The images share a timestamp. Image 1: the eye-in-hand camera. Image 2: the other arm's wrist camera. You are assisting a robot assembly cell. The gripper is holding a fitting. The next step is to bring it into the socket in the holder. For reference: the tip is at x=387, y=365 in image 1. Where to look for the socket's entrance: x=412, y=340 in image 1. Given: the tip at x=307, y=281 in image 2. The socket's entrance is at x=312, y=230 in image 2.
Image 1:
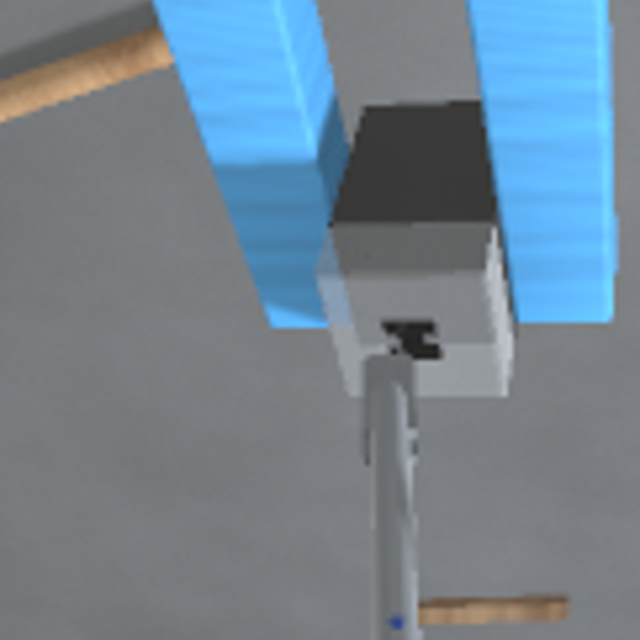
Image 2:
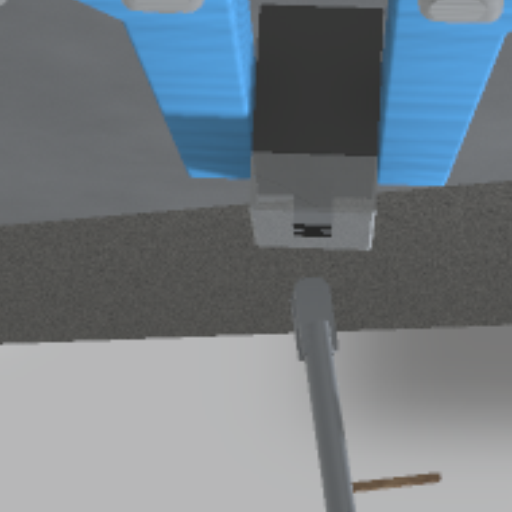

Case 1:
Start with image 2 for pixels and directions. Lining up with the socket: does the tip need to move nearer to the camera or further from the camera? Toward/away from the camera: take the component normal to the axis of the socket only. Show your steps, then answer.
Image 2: tip at x=307, y=281, socket at x=312, y=230
Image 1: tip at x=387, y=365, socket at x=412, y=340
Let g be the gap along the axis, d the offset away from image 2's camera, and s the offset to the right in image 2
s ≈ -0.3 mm
In image 2 it looks 5.5 mm out along the axis: 0.95 g + 0.31 d = 5.5
In image 1 it looks 2.2 mm out along the axis: 0.71 g + 0.68 d - 0.2 s = 2.2
Solving: g = 7.2 mm, d = -4.4 mm
Final answer: further
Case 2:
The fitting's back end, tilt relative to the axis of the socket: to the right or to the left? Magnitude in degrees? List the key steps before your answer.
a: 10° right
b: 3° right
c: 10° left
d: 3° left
Tip at x=307, y=281
20 mm back along its center line: x=333, y=460
If it were straight, that would be at x=299, y=462
The difference has a component of 34.2 px to the right
At about 9.41 px/mm, that's 34.2 / 9.41 = 3.6 mm
Its back end leans asin(3.6 / 20) = 10° that way, so its tip points to the left
Final answer: a
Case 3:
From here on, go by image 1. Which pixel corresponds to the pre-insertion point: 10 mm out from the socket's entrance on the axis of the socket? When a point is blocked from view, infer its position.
x=392, y=431
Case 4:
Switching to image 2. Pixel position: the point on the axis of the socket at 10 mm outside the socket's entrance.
x=308, y=316
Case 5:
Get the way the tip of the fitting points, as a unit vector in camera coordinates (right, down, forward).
[-0.13, -0.97, 0.19]
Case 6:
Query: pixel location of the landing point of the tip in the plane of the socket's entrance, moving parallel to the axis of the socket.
x=310, y=218
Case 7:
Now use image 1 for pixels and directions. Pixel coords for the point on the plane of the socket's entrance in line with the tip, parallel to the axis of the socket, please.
x=401, y=301
